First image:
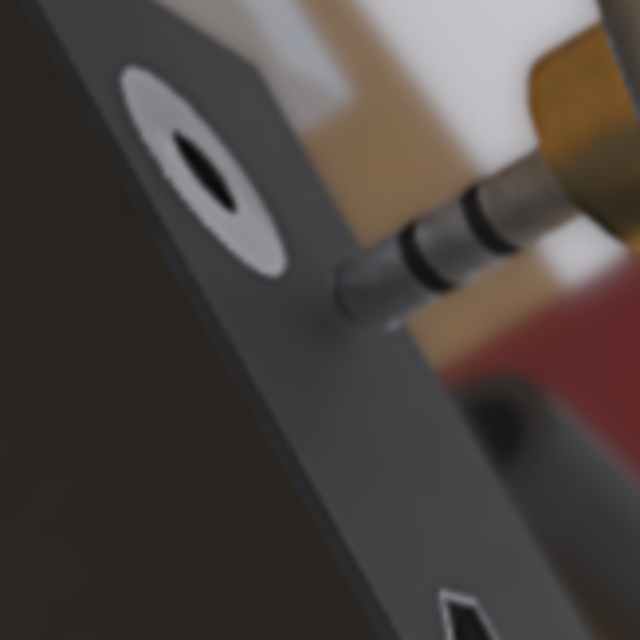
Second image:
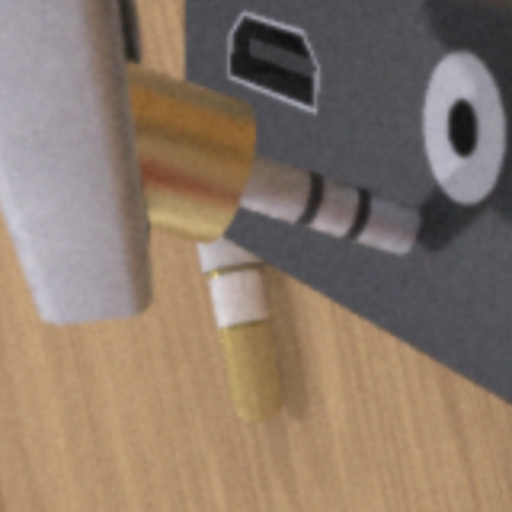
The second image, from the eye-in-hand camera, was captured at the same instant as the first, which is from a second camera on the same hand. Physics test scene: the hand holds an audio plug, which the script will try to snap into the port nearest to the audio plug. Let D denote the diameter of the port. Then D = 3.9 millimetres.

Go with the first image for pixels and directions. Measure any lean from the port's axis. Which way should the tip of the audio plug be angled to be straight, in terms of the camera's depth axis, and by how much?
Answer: Toward the camera, 21.2°
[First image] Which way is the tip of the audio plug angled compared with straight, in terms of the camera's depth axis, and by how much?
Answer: Away from the camera, 21.2°
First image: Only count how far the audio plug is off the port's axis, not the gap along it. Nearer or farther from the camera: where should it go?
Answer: nearer
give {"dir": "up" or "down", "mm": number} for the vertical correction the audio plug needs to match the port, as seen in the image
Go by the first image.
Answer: {"dir": "up", "mm": 7.4}
